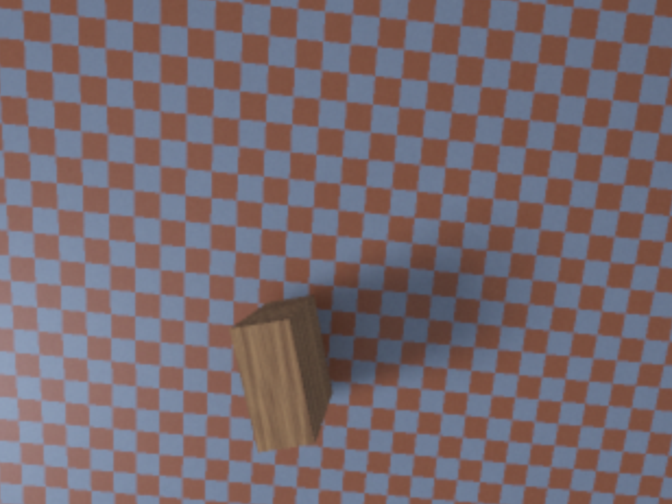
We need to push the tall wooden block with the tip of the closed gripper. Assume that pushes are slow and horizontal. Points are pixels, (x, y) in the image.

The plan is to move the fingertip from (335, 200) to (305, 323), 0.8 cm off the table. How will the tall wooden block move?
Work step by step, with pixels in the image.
In the image, it goes mostly down.
The center of mass is at (288, 365). Projected to the push's height, it's at (298, 351).
The push's line passes through the center of mass.
Pushing down, through the center of mass, slides it with almost no turn.
Answer: It slides along with almost no turn.
